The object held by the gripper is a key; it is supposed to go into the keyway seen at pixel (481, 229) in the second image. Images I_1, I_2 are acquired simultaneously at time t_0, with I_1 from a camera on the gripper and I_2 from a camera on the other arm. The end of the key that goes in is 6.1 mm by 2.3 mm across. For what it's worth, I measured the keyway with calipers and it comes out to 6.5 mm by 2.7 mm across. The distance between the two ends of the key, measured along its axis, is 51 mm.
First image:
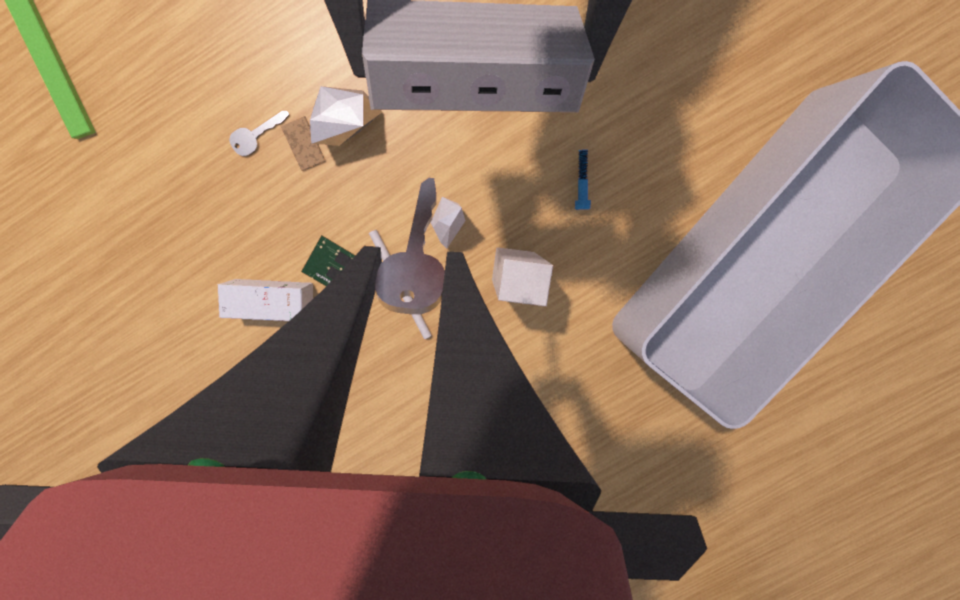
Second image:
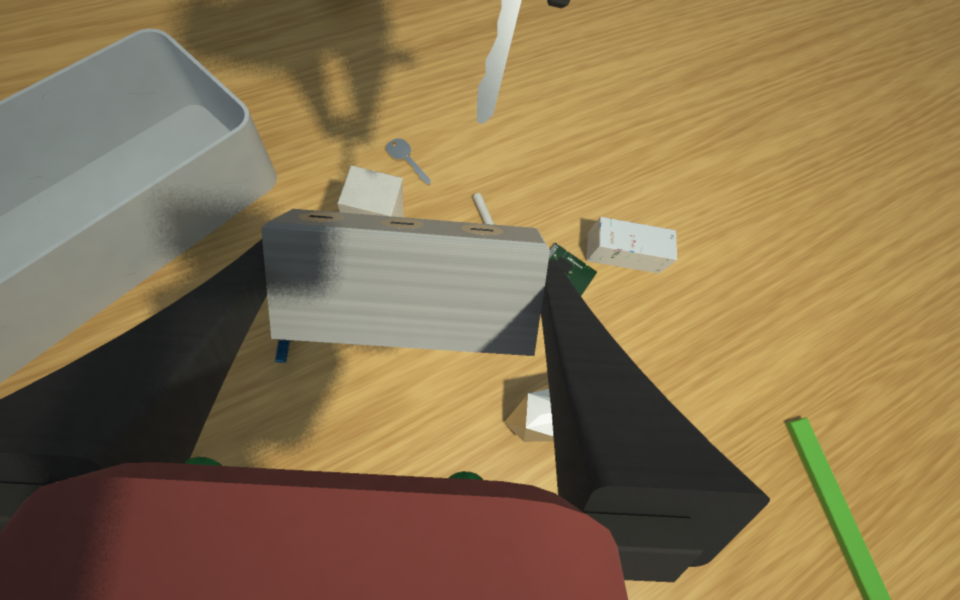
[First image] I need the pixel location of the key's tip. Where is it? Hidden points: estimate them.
(431,180)

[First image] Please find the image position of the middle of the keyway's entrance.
(421,89)

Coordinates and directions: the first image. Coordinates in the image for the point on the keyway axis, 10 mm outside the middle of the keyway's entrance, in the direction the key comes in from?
(421,108)

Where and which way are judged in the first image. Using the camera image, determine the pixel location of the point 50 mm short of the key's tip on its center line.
(405,308)

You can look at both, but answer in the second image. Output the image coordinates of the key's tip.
(480,122)

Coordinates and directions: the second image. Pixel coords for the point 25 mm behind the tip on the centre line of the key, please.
(503,26)

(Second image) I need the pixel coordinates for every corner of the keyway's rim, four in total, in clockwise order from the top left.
(470,227), (493,229), (493,231), (470,229)

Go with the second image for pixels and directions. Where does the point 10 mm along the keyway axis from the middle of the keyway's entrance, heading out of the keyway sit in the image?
(485,194)

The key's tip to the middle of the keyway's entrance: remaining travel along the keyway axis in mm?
28 mm

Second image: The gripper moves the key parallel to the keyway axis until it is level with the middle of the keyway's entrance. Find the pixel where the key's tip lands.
(472,218)

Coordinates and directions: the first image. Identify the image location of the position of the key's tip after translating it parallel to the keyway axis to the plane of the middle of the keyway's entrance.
(429,123)

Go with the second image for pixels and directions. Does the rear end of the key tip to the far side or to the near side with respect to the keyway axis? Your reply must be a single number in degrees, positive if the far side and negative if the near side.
-1

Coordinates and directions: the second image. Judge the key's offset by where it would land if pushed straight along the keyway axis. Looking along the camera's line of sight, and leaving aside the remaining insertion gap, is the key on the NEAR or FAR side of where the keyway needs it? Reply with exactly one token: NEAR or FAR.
FAR

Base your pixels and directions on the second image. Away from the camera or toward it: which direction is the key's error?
Away from the camera.

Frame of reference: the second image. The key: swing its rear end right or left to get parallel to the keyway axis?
left

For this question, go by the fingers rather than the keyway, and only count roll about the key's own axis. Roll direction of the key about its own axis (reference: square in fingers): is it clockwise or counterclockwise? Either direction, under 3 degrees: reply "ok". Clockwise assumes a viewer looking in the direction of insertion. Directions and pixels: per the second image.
ok

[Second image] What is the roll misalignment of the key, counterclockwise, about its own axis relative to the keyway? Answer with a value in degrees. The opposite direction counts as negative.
0

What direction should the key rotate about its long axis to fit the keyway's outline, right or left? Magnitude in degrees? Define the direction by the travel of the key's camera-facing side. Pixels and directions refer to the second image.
0 degrees

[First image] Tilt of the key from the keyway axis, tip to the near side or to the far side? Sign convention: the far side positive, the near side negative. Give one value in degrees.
+2

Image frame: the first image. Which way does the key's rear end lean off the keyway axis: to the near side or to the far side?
near side
